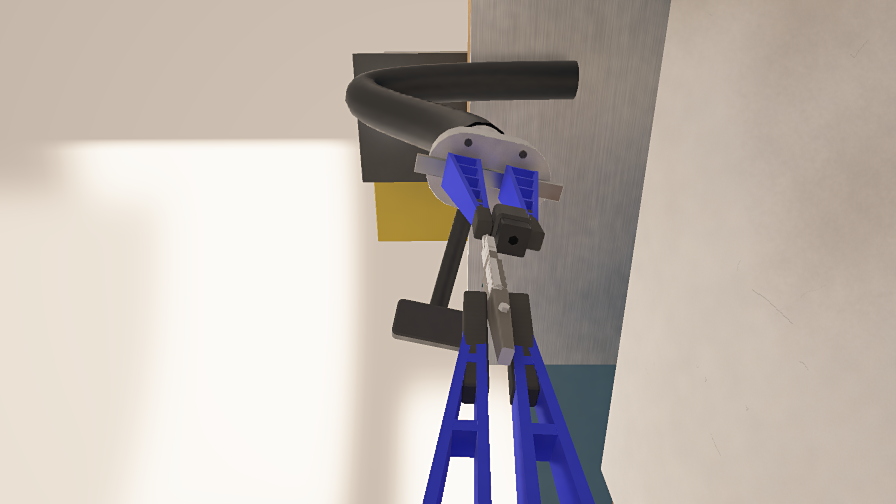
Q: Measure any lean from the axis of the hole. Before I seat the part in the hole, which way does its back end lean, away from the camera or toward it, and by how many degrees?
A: Away from the camera, by 3 degrees.
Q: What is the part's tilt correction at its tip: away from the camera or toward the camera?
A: The tip needs 3° away from the camera.
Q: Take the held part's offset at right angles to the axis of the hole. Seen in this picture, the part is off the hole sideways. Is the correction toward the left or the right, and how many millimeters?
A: Toward the right, 10 mm
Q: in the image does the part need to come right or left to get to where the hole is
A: right
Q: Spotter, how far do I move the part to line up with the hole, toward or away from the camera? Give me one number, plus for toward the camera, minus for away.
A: -4 mm
